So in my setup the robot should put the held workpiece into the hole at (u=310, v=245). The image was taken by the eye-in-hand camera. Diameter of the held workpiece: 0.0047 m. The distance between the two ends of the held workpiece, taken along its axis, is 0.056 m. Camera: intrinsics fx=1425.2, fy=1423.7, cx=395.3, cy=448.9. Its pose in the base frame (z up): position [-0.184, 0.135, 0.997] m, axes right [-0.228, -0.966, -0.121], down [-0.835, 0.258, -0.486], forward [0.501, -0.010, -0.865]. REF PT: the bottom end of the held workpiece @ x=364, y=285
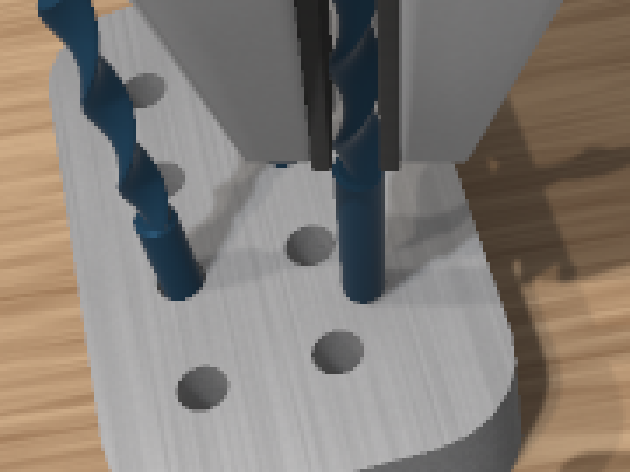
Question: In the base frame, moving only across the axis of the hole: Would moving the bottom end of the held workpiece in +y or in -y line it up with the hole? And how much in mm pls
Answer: 4.5 mm +y
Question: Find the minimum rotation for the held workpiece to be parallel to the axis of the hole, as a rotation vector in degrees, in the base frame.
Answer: [-4, 12, 0]
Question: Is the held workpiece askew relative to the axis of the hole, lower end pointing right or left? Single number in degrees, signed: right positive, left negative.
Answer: -4
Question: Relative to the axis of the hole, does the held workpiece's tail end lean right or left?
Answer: right
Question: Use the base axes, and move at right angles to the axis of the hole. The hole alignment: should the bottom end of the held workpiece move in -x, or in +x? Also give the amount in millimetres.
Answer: 7.6 mm +x
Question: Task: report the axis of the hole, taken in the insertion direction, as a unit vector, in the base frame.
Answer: [0.00, 0.00, -1.00]
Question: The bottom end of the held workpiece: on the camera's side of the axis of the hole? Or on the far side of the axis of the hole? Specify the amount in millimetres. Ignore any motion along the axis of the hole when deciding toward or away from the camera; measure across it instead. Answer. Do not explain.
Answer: 7.6 mm to the camera's side
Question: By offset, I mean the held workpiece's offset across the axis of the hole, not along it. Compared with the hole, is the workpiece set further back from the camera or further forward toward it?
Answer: Further forward
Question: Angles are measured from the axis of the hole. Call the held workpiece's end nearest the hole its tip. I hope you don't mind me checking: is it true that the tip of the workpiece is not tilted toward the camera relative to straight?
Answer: Yes
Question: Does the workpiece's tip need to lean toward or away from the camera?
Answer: It needs to lean toward the camera.
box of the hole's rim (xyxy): [285, 225, 335, 266]
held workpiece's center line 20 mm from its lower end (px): x=359, y=193
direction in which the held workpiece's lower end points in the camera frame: [0.00, 0.33, 0.94]
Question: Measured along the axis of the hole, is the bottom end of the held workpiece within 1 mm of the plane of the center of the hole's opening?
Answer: yes
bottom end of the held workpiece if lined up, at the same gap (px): x=309, y=242
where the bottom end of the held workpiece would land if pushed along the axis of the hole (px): x=364, y=288
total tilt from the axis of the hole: 12 degrees
